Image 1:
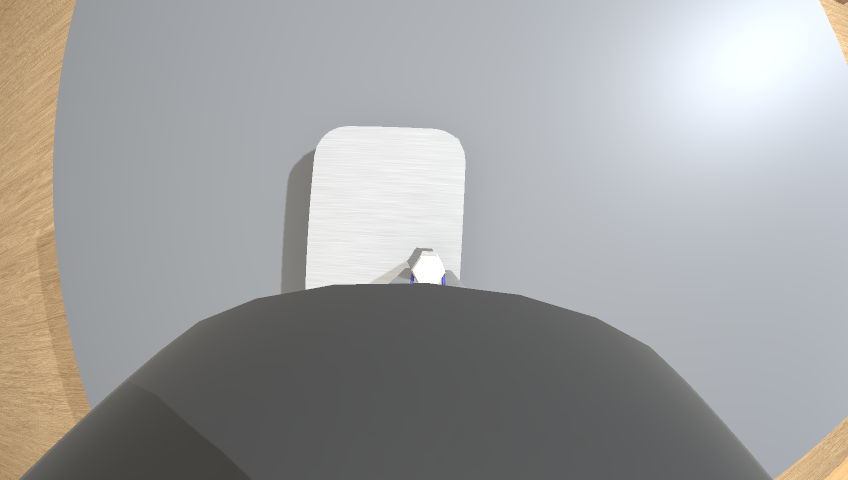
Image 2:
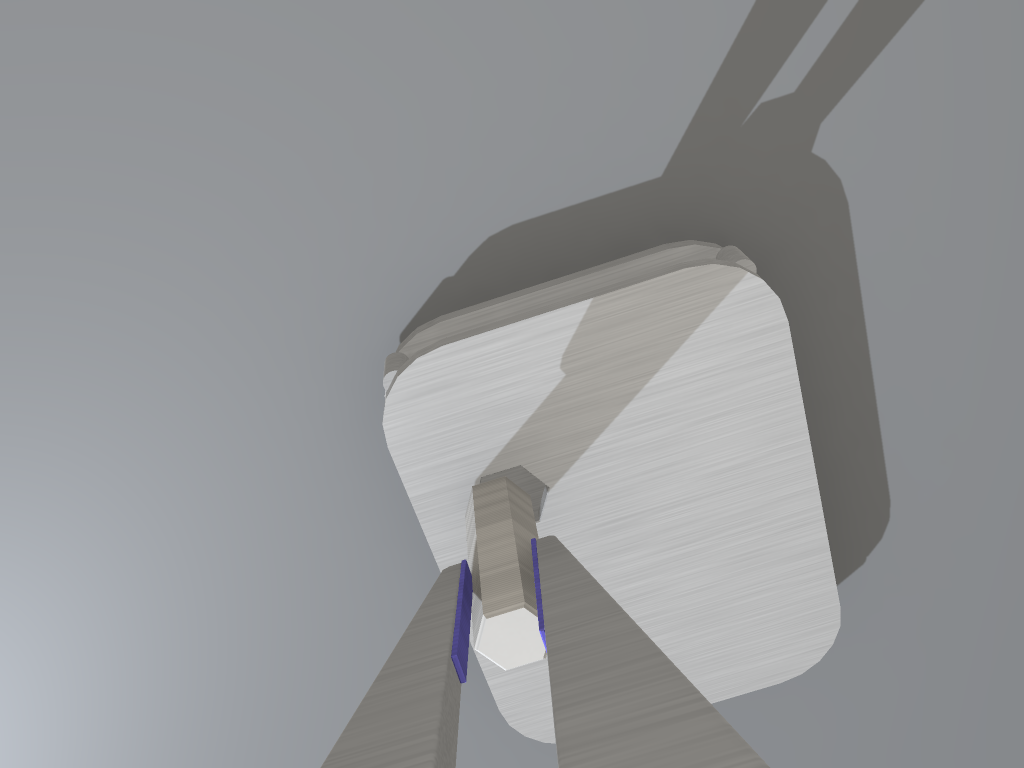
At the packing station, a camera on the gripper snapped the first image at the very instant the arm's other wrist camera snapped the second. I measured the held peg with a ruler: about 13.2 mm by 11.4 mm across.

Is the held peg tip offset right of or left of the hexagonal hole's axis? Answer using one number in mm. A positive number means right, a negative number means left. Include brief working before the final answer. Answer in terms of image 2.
Leading end at [497, 504], hexagonal hole at [511, 499]
Gap along the axis ≈ 0.4 mm
Pushed straight in, it lands at [497, 503]
Its miss has a component of 14.3 px left
Scale that way ≈ 5.16 px/mm
Offset = 14.3 / 5.16 = 2.8 mm
Final answer: -2.8
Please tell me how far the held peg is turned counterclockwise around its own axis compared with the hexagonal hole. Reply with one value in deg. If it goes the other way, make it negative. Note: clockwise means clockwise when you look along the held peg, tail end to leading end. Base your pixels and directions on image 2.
0
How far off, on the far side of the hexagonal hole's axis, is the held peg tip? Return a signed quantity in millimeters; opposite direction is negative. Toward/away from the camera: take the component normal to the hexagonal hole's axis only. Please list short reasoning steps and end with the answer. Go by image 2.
Leading end at [497, 504], hexagonal hole at [511, 499]
Gap along the axis ≈ 0.4 mm
Pushed straight in, it lands at [497, 503]
Its miss has a component of 0.8 px farther from the camera
Scale that way ≈ 4.37 px/mm
Offset = 0.8 / 4.37 = 0.2 mm
Final answer: 0.2
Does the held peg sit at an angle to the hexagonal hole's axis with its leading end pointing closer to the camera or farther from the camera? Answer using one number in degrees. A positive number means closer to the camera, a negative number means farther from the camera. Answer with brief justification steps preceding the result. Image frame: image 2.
Leading end at [497, 504]
30 mm back along its center line: [509, 597]
If it were straight, that would be at [511, 603]
The difference has a component of 5.9 px closer to the camera
At about 4.89 px/mm, that's 5.9 / 4.89 = 1.2 mm
Its tail end leans asin(1.2 / 30) = 2° that way, so its leading end points farther from the camera
Final answer: -2
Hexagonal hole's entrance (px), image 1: [423, 262]
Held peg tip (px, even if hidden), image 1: [428, 263]
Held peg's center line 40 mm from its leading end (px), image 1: [428, 271]
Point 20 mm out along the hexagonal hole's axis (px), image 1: [422, 263]
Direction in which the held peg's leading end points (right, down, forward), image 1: [0.02, -0.02, 1.00]
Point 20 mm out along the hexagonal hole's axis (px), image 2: [521, 561]
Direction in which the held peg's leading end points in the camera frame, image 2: [-0.08, -0.39, 0.92]
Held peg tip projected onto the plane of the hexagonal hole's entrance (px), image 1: [428, 263]
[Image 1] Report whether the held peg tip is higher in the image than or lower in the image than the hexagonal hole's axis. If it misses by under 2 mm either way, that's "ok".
ok
